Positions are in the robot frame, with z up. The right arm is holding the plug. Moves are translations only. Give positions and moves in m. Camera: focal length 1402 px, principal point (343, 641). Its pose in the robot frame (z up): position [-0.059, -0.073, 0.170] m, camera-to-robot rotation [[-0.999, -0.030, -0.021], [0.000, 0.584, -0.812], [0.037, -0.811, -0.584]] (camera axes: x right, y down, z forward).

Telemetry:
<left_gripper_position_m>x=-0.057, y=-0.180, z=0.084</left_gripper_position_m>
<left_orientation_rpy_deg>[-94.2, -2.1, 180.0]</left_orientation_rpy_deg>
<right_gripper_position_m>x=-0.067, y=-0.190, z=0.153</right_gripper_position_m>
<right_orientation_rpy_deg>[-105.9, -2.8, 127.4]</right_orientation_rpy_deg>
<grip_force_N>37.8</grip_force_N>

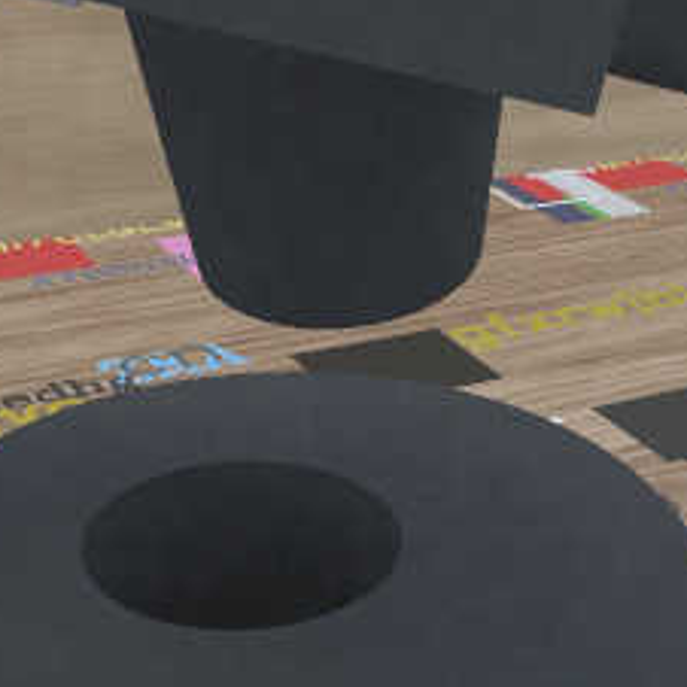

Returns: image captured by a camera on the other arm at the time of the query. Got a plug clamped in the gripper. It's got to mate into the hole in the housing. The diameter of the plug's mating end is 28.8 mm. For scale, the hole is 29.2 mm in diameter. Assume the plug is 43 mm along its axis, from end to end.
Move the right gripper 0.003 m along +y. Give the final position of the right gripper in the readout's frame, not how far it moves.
x=-0.067, y=-0.187, z=0.153

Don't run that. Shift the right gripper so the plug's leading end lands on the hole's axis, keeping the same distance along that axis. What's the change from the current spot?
x=0.009, y=0.007, z=0.000
